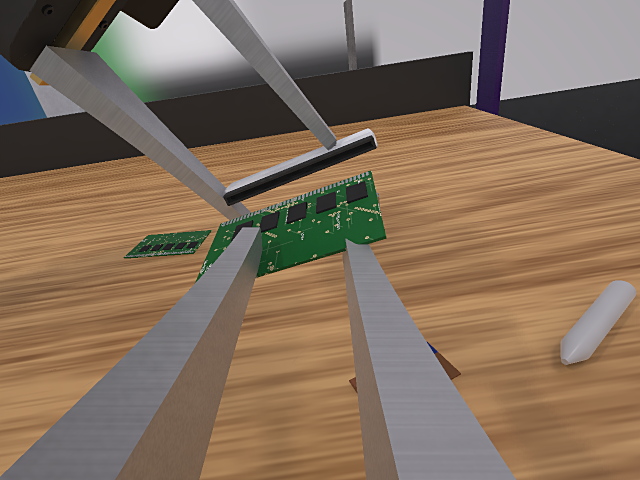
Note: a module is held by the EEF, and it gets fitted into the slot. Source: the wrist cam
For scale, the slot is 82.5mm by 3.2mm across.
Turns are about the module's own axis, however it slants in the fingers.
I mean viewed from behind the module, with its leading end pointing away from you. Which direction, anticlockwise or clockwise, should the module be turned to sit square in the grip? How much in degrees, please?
22° clockwise
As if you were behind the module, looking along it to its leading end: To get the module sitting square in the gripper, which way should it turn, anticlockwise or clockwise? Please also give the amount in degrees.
22° clockwise
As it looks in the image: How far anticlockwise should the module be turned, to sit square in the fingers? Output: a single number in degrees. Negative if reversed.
-22
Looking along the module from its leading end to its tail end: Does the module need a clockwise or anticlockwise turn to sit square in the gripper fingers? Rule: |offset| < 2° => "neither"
Anticlockwise
